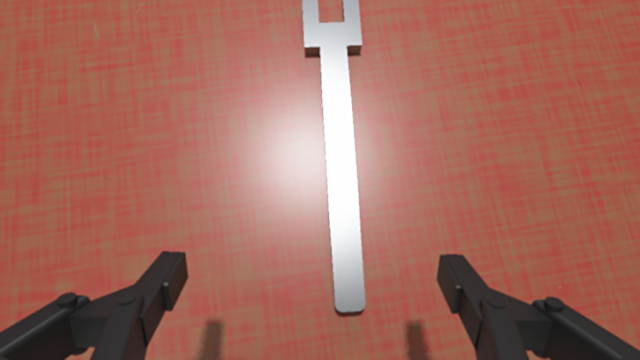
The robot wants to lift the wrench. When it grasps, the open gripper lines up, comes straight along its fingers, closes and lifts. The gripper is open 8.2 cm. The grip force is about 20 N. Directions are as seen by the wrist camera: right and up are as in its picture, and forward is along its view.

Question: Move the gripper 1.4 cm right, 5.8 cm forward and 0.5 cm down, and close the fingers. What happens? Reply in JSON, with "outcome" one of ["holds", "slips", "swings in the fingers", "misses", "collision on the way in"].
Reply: {"outcome": "misses"}

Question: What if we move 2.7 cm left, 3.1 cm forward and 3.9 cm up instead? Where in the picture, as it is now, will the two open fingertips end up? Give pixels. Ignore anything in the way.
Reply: (144, 152) and (348, 155)

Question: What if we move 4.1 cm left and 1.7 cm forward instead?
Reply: (91, 255) and (313, 257)
